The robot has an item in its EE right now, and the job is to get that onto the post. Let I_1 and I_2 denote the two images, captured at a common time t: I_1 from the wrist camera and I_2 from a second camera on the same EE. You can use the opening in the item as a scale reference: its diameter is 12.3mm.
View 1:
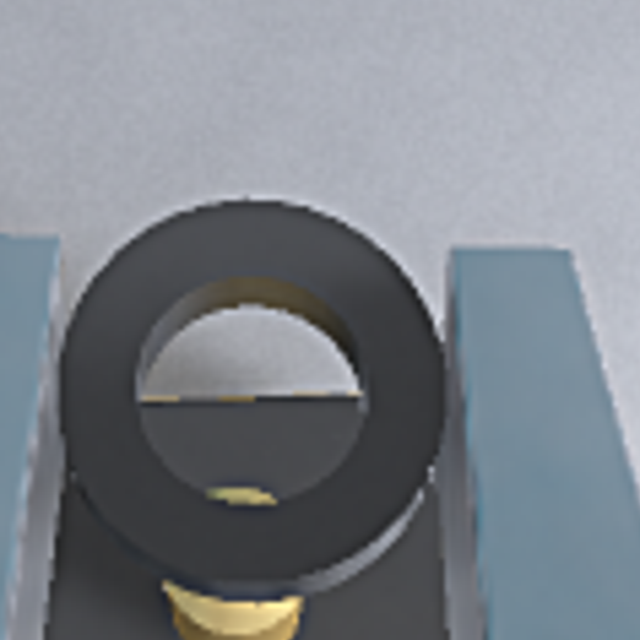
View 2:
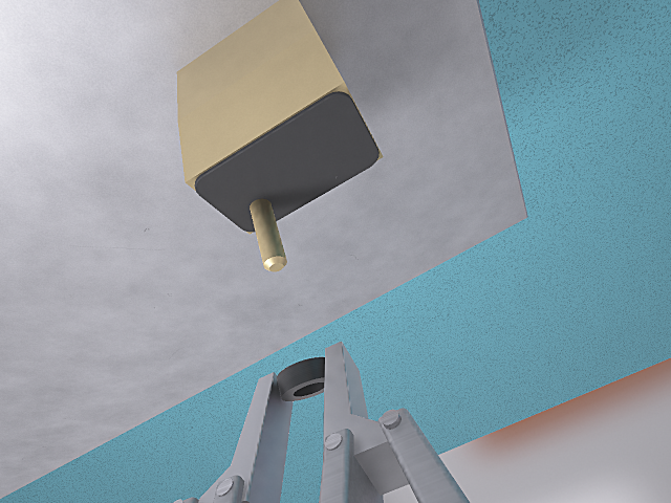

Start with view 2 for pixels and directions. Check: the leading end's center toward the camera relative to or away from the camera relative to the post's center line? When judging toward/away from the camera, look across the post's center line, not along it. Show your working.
Leading end at x=304, y=369, post at x=276, y=267
Gap along the axis ≈ 44.2 mm
Pushed straight on, it lands at x=278, y=271
Its miss has a component of 4.8 px away from the camera
Scale that way ≈ 1.37 px/mm
Offset = 4.8 / 1.37 = 3.5 mm
Answer: away
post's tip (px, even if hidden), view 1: x=235, y=557
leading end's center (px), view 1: x=250, y=415
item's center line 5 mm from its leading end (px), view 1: x=251, y=397
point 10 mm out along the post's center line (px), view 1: x=235, y=542
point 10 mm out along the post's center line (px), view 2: x=281, y=287
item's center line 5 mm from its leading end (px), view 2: x=308, y=382
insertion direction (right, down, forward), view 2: [-0.29, -0.77, 0.56]
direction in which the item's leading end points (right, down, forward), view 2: [-0.31, -0.80, 0.51]
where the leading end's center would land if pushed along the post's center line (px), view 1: x=248, y=506
